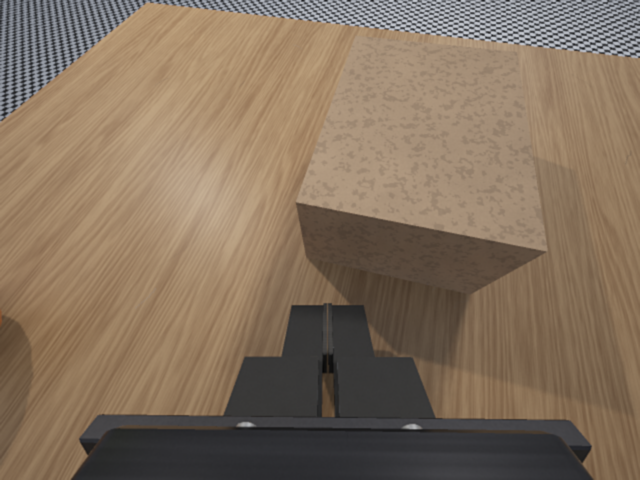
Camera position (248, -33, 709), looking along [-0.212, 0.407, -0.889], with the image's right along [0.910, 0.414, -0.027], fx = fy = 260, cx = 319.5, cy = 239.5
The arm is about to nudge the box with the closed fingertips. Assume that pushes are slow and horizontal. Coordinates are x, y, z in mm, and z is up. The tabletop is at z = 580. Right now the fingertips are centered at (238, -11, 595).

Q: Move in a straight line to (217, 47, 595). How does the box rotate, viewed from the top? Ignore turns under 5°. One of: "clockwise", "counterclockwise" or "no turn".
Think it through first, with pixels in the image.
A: The push goes from (327, 311) to (335, 195).
In the image, it goes mostly up.
The center of mass is at (409, 156). Projected to the push's height, it's at (404, 170).
The push's line passes left of the center of mass.
Pushing up, left of the center of mass, turns it clockwise.
Answer: clockwise

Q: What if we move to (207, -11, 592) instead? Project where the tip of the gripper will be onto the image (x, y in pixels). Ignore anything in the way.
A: (267, 285)
